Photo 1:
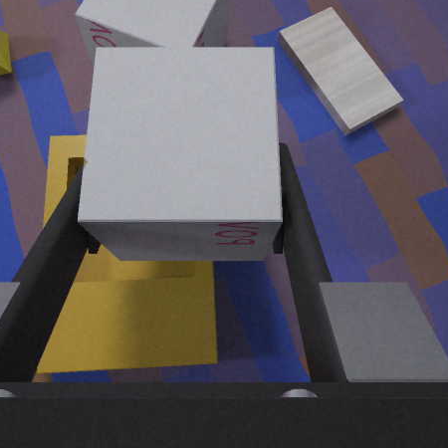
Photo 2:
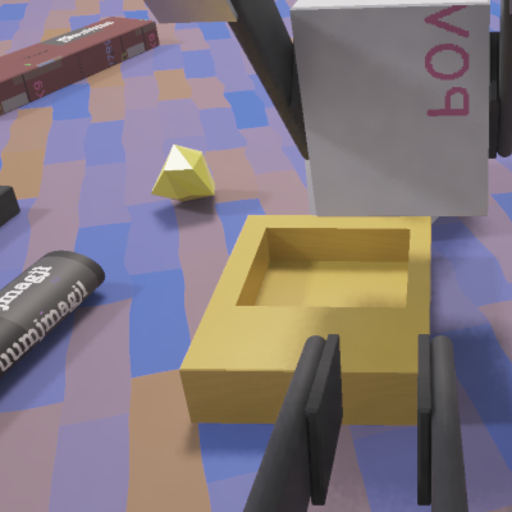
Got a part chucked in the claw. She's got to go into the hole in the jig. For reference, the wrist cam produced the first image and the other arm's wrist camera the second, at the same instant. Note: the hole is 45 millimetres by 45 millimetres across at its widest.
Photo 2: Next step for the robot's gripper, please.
Swing the part's tail end 2.4° to the right, pivoting on its lower end. Turn it 3.0° anticlockwise, as seen from its tail end. Shift the part 22.7 mm to the left and 2.3 mm further from the camera. Then push it straight in.
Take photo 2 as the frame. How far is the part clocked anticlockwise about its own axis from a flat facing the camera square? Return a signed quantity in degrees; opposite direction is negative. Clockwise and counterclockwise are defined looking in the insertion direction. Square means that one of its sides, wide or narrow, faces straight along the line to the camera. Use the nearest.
-5.9
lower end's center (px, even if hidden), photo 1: [193, 192]
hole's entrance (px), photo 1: [129, 214]
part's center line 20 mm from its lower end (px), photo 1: [189, 170]
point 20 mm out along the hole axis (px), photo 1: [121, 199]
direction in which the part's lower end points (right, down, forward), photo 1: [0.00, 0.37, 0.93]
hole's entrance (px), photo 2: [330, 264]
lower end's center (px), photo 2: [408, 182]
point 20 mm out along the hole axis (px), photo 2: [325, 199]
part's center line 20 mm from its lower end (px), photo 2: [404, 108]
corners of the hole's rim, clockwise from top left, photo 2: [266, 227], [410, 228], [405, 307], [235, 305]
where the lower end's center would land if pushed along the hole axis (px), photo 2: [409, 265]
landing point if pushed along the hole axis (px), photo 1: [193, 212]
